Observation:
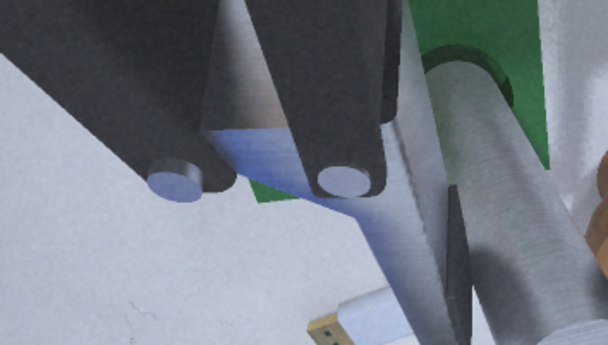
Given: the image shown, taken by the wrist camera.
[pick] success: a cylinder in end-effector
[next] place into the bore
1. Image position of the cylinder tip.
[455, 108]

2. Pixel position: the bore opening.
[457, 101]

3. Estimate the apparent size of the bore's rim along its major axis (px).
113 px

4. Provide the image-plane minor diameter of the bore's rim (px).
107 px

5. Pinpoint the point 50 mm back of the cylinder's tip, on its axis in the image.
[525, 256]

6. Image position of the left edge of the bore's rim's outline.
[401, 99]

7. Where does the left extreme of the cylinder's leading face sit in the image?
[409, 110]

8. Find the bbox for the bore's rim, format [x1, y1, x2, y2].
[401, 44, 513, 153]

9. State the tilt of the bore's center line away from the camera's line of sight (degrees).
25.6°

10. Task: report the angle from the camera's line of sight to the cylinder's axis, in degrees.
28.0°

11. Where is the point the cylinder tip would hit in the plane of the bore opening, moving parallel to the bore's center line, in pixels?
[455, 87]

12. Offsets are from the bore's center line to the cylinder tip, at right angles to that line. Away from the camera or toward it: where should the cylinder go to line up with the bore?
Away from it

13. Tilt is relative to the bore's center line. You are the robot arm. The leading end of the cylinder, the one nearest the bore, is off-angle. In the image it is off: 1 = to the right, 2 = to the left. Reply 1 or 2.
2

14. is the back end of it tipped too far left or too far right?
right

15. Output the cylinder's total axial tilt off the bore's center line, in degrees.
12.8°
